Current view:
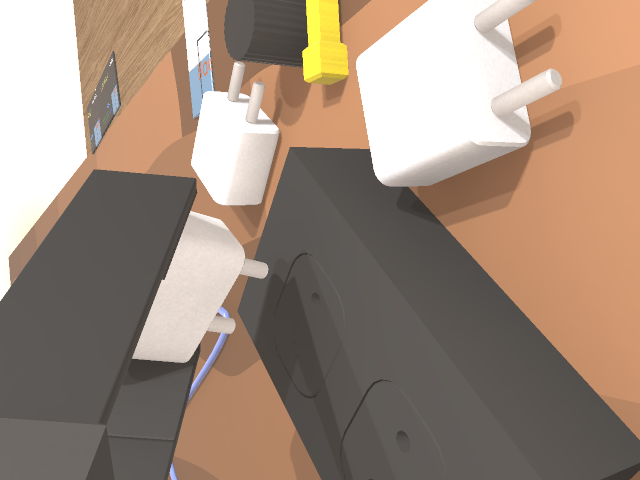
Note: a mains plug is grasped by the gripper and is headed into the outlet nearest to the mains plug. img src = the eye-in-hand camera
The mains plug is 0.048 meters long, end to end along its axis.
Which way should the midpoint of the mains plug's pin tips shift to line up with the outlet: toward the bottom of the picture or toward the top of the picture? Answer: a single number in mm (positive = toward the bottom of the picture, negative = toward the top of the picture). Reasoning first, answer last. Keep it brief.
Tip at (247, 299), outlet at (305, 326)
Gap along the axis ≈ 12.1 mm
Pushed straight in, it lands at (286, 294)
Its miss has a component of 33.9 px toward the top of the picture
Scale that way ≈ 3.6 px/mm
Offset = 33.9 / 3.6 = 9.4 mm
Answer: 9.4
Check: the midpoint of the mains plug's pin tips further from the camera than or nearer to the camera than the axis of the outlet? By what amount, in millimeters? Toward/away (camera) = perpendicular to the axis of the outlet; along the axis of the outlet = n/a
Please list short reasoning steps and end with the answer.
Tip at (247, 299), outlet at (305, 326)
Gap along the axis ≈ 12.1 mm
Pushed straight in, it lands at (286, 294)
Its miss has a component of 14.8 px further from the camera
Scale that way ≈ 1.74 px/mm
Offset = 14.8 / 1.74 = 8.5 mm
Answer: 8.5 mm further
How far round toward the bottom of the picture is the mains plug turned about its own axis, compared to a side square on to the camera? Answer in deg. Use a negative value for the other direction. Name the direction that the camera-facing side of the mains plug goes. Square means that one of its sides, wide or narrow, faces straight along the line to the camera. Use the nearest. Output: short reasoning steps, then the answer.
Across its tip, its midline runs from (228, 332) to (268, 264)
Square to the camera, that would run from (239, 341) to (255, 257)
So it's rolled about 30° toward the bottom of the picture
Answer: 30
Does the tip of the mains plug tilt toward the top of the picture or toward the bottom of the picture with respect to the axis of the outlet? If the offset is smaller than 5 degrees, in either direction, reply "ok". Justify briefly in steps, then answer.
Tip at (247, 299)
20 mm back along its center line: (186, 287)
If it were straight, that would be at (177, 307)
The difference has a component of 17.5 px toward the top of the picture
At about 3.91 px/mm, that's 17.5 / 3.91 = 4.5 mm
Its back end leans asin(4.5 / 20) = 13° that way, so its tip points toward the bottom of the picture
Answer: down
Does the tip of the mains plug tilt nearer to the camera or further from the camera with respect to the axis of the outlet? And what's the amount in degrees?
15 degrees further
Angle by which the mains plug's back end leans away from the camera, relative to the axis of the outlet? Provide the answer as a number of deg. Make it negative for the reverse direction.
-15
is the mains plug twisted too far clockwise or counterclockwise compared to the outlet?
counterclockwise
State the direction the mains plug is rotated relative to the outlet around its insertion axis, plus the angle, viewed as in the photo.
counterclockwise, 8°
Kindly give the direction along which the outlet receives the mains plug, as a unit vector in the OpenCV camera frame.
[0.85, -0.06, 0.53]
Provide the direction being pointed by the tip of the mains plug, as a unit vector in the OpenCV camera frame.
[0.70, 0.21, 0.68]
